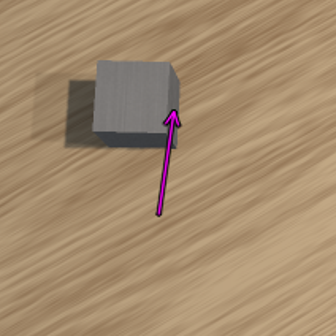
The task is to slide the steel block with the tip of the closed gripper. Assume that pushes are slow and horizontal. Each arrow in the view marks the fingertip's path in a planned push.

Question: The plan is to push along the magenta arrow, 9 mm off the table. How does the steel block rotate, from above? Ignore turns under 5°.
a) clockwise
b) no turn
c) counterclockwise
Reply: c

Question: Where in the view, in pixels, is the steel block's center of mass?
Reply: [138, 105]

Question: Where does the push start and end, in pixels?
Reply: From [158, 214] to [173, 111]
